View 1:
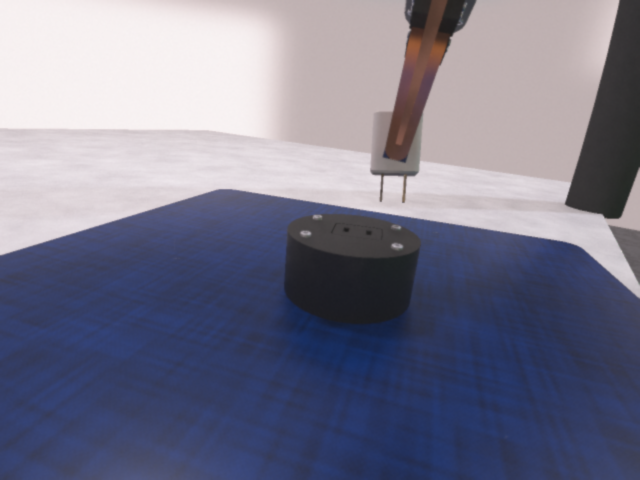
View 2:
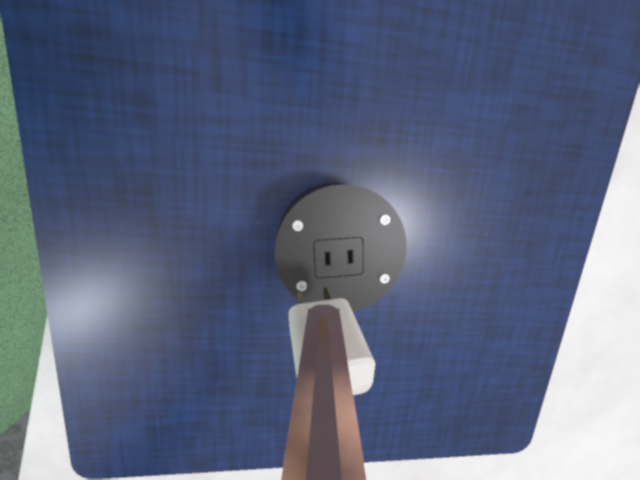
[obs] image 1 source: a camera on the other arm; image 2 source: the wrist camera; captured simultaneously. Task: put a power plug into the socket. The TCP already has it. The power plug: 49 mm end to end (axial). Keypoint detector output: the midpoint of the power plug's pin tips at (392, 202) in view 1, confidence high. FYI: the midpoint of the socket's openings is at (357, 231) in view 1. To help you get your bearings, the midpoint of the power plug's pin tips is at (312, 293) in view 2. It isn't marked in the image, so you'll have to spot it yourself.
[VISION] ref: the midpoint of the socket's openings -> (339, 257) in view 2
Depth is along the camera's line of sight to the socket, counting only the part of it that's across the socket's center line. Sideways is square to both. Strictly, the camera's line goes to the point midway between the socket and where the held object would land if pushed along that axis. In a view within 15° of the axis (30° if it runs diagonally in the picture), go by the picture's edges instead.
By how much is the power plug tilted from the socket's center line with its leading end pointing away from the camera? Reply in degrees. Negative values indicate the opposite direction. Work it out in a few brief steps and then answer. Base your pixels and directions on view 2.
If it were straight, the power plug would be seen about 25° from end-on
It's seen about 40° from end-on
Its tail end leans 40 - 25 = 15° farther from the camera, so its leading end points closer to the camera
Answer: -15

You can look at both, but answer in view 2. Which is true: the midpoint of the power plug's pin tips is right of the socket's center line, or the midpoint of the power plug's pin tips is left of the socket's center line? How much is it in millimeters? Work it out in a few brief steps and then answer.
Leading end at (312, 293), socket at (339, 257)
Gap along the axis ≈ 15.9 mm
Pushed straight in, it lands at (309, 281)
Its miss has a component of 36.0 px left
Scale that way ≈ 1.81 px/mm
Offset = 36.0 / 1.81 = 19.9 mm
Answer: 19.9 mm left

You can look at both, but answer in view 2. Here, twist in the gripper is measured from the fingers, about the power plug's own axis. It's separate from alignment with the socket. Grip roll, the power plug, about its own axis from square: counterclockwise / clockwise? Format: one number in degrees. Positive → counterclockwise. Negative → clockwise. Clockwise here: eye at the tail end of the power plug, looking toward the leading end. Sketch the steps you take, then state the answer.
Across its leading end, its midline runs from (298, 295) to (326, 291)
Square in the fingers, that would run from (298, 295) to (326, 291)
So it's rolled about 0°
Answer: 0

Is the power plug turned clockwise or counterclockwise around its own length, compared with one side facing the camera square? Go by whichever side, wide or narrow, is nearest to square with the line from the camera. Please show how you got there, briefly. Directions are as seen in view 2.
Across its leading end, its midline runs from (298, 295) to (326, 291)
Square to the camera, that would run from (298, 297) to (326, 289)
So it's rolled about 11° clockwise
Answer: Clockwise

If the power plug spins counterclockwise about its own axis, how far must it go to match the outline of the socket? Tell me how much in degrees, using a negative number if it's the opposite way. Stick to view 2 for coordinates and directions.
0

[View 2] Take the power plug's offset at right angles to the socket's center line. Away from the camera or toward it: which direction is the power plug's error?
Away from the camera.

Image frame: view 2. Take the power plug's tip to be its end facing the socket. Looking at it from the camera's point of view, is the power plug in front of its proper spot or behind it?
behind
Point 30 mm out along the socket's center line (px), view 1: (364, 177)
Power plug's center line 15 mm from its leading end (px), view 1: (393, 175)
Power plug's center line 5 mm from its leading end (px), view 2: (314, 300)
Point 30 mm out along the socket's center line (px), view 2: (351, 277)
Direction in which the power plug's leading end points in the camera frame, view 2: [-0.20, -0.45, 0.87]
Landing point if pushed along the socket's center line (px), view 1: (387, 228)
